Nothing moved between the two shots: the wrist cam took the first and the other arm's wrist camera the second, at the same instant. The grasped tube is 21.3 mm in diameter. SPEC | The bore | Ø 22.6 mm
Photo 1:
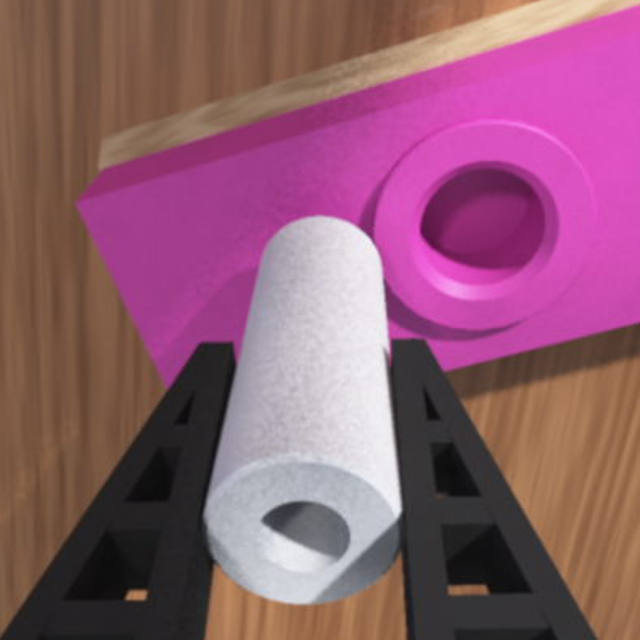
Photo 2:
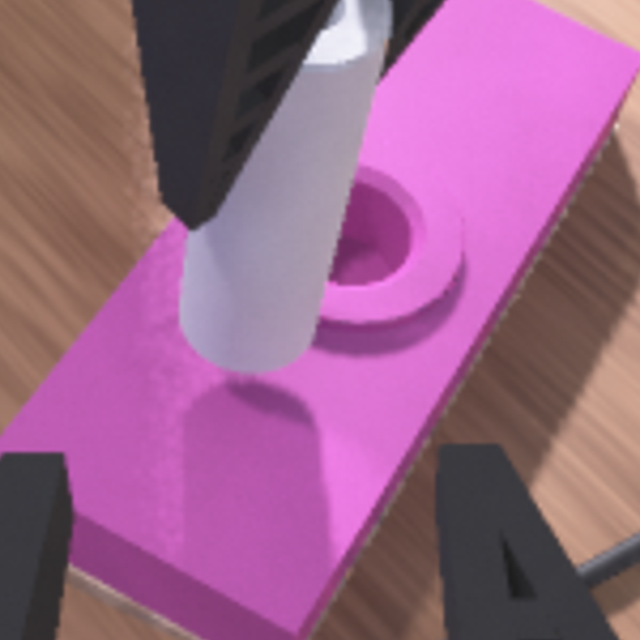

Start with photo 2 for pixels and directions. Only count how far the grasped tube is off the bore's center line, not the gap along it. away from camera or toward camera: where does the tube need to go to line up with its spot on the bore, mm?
away from camera, 27 mm
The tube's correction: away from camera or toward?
Away from the camera.
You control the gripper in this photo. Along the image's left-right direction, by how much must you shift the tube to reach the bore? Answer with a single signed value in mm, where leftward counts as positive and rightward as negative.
-13 mm
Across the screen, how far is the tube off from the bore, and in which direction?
13 mm to the left
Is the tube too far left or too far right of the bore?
left
